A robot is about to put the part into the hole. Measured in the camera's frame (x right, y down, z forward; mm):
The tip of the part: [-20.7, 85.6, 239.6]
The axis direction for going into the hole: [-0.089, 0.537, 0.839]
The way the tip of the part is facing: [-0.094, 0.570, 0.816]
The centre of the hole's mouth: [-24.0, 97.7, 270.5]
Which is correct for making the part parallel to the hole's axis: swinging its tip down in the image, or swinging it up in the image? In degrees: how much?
2 degrees up

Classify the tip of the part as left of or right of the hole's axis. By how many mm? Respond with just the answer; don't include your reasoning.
0.3 mm right

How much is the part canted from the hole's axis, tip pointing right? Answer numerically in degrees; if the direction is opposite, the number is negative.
0

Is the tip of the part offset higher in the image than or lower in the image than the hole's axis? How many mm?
6.4 mm lower
